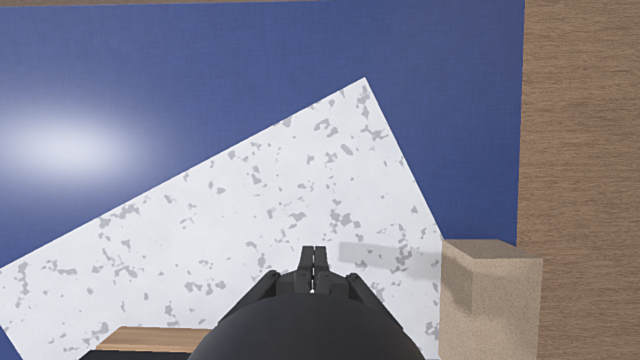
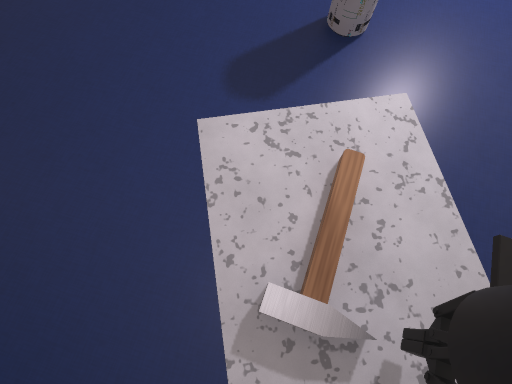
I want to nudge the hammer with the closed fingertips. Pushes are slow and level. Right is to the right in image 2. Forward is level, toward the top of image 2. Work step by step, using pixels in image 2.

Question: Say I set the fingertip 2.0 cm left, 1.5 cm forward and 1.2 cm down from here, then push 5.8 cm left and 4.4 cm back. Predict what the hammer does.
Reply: Center of mass: (308, 303)
Path: (378, 321) to (314, 381)
Looking along the push, its line passes 4.8 cm left of the center of mass.
Pushing on the left turns it clockwise.
Answer: It slides, and turns clockwise by about 55° (seen from above).
